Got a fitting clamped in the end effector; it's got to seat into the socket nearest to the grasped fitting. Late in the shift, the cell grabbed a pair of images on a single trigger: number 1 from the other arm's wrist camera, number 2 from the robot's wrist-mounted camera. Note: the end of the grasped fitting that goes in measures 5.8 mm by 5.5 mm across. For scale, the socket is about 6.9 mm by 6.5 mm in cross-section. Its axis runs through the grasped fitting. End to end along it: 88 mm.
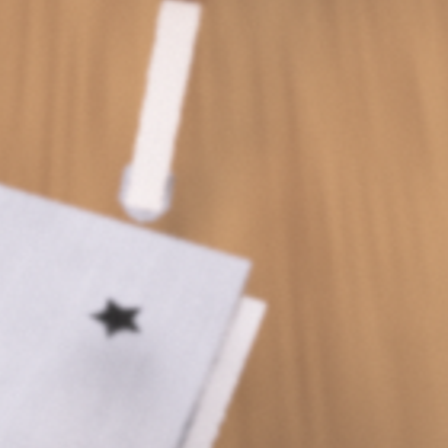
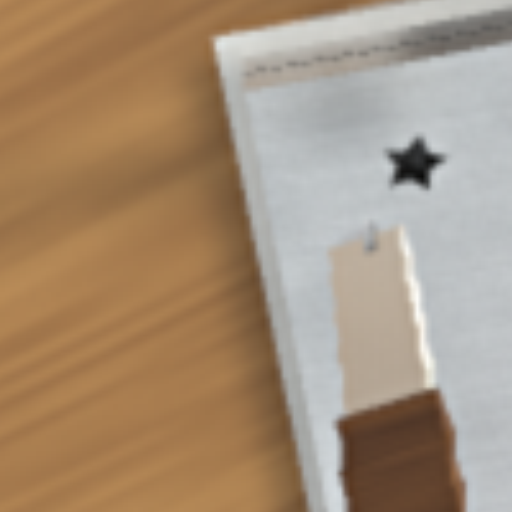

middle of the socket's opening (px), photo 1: (117, 318)
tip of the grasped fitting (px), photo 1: (141, 216)
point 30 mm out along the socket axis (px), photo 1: (148, 129)
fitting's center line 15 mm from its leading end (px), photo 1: (159, 119)
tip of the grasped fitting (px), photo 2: (366, 230)
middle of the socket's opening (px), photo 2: (414, 164)
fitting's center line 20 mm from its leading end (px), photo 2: (381, 335)
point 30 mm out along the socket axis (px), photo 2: (449, 311)
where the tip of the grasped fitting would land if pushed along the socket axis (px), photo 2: (357, 178)
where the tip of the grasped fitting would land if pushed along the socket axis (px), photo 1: (130, 283)
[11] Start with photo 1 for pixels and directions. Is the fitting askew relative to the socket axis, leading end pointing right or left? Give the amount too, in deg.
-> 1 degree left
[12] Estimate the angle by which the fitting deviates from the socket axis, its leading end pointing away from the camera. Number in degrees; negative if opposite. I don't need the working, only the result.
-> 0
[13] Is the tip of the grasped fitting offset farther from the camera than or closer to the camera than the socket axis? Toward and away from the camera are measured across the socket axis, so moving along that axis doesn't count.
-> farther
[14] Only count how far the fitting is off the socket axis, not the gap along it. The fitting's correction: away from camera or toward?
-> Toward the camera.
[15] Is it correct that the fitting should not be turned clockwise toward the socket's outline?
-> No
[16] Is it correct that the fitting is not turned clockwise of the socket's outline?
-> Yes
